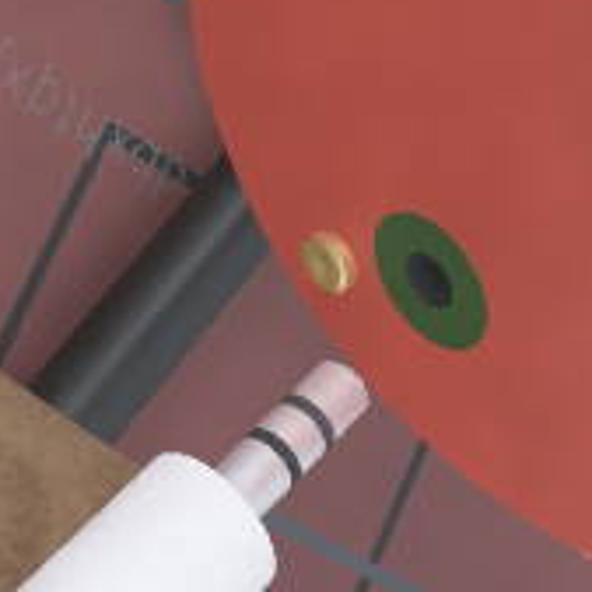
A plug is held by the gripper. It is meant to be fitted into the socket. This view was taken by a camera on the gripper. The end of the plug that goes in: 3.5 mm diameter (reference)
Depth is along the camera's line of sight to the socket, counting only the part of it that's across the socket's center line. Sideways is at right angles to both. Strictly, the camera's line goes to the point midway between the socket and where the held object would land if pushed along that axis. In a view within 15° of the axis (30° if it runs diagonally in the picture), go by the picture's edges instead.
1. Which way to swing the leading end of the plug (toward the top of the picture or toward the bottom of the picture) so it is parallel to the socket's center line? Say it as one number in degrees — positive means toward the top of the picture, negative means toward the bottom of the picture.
-14

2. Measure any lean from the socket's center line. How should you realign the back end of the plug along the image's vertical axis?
Tilt it up

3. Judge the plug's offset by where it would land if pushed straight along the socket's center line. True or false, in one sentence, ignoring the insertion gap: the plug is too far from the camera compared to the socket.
False, it is not too far from the camera.

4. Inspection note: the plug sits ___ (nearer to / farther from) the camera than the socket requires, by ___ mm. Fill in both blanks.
Nearer to, 1.5 mm

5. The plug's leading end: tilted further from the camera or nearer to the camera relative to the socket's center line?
Further

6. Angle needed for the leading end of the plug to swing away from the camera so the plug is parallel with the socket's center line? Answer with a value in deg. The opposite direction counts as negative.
-4

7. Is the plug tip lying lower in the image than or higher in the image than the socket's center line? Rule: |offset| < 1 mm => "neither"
Lower

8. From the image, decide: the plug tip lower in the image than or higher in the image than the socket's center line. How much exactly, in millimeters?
Lower, 3.3 mm

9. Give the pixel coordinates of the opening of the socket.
(428, 280)

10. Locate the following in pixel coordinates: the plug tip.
(347, 381)

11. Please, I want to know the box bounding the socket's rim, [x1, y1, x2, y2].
[405, 251, 452, 309]

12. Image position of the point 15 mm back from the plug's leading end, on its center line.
(200, 530)

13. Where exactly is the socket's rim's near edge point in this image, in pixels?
(445, 272)

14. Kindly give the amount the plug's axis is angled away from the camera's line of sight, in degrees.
53 degrees

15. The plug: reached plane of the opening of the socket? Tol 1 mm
No

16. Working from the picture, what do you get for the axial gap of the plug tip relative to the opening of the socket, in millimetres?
10.6 mm

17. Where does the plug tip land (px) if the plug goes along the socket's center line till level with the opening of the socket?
(472, 322)

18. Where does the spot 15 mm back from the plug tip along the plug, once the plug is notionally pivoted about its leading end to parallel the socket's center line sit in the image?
(153, 473)
